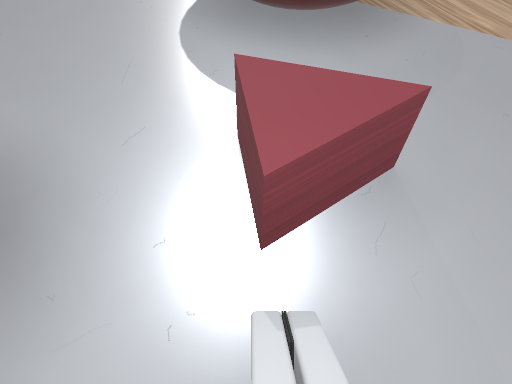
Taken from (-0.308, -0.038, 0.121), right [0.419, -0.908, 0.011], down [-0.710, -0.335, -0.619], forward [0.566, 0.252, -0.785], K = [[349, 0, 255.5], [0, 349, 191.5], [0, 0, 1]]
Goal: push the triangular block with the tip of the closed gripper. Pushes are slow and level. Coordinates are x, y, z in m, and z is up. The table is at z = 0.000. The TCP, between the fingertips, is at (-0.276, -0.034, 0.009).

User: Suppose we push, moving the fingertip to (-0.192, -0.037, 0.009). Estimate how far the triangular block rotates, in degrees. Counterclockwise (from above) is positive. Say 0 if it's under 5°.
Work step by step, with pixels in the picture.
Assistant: The push goes from (283, 339) to (361, 162).
In the picture, it goes mostly up.
The center of mass is at (303, 143). Projected to the push's height, it's at (300, 165).
The push's line passes right of the center of mass.
Pushing up, right of the center of mass, turns it counterclockwise.
Answer: 18
